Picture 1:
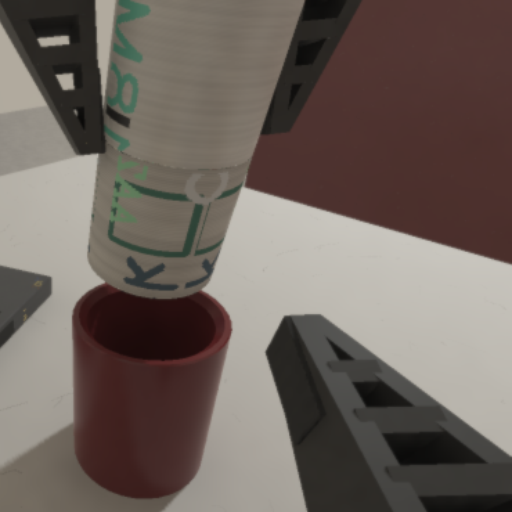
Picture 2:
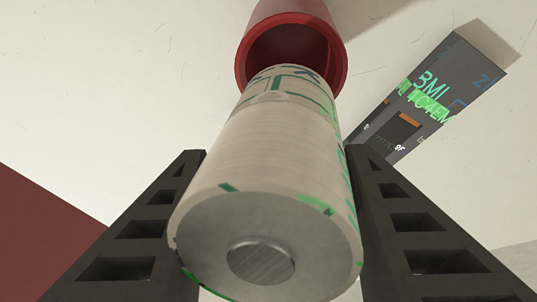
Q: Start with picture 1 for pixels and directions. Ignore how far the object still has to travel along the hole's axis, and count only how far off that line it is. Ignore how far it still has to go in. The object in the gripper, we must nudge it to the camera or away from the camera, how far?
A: To the camera, 8.4 mm.
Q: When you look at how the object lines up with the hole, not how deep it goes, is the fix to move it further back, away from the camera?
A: No
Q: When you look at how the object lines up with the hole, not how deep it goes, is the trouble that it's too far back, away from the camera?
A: Yes
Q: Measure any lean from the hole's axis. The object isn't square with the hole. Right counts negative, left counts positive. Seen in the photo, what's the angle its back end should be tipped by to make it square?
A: 6°
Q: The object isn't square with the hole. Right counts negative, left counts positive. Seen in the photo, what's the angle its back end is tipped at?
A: -6°
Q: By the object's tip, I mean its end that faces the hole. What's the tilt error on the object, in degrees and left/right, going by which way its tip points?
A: 6° left
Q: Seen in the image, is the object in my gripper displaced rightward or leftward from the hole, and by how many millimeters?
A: Leftward, 1.8 mm
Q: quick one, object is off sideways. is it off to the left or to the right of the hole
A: to the left
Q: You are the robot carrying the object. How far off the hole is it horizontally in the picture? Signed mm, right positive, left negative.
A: -1.8 mm
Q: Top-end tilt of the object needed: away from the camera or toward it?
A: The top end needs tilting 6° away from the camera.
